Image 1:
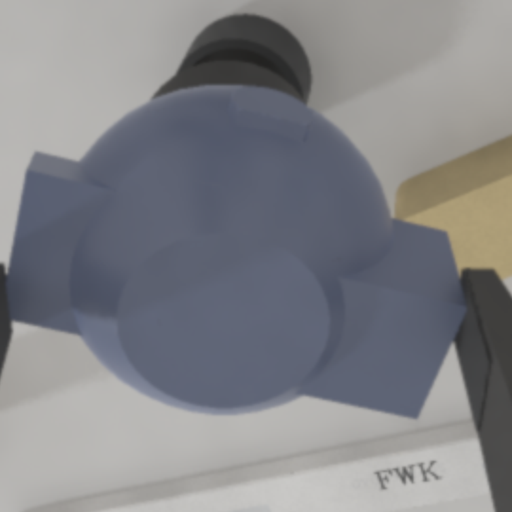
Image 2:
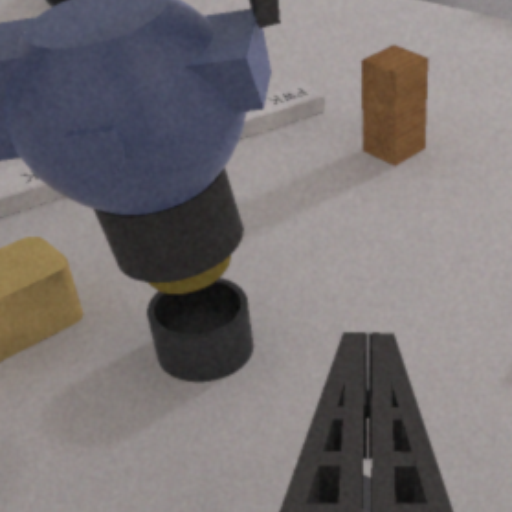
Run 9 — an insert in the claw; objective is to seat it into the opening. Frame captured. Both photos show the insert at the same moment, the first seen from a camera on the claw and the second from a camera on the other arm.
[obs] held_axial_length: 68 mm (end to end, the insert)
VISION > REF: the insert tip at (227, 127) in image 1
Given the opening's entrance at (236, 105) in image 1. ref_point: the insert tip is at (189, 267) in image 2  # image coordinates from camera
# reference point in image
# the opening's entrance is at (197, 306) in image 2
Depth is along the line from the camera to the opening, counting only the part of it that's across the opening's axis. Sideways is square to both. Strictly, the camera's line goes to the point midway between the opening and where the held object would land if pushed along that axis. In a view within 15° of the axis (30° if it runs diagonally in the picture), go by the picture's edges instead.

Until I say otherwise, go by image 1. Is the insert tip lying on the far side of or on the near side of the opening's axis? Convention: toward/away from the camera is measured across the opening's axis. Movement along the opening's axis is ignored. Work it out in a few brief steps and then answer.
Image 1: tip at (227, 127), opening at (236, 105)
Image 2: tip at (189, 267), opening at (197, 306)
Let g be the gap along the axis, d the offset away from image 1's camera, and s the offset to the right in image 1
s ≈ 0.0 mm
In image 1 it looks 4.7 mm out along the axis: 0.39 g + 0.92 d = 4.7
In image 2 it looks 10.7 mm out along the axis: 0.79 g + 0.58 d + 0.21 s = 10.7
Solving: g = 14.2 mm, d = -0.9 mm
Answer: Near side
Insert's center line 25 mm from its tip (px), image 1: (226, 187)
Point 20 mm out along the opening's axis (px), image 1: (221, 143)
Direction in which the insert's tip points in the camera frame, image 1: [-0.01, -0.58, 0.81]
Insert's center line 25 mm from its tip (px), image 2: (159, 187)
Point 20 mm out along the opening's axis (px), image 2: (186, 247)
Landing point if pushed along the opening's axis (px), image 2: (196, 308)
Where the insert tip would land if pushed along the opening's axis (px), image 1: (238, 100)

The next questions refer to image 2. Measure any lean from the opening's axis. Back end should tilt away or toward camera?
toward

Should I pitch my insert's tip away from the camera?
Yes.
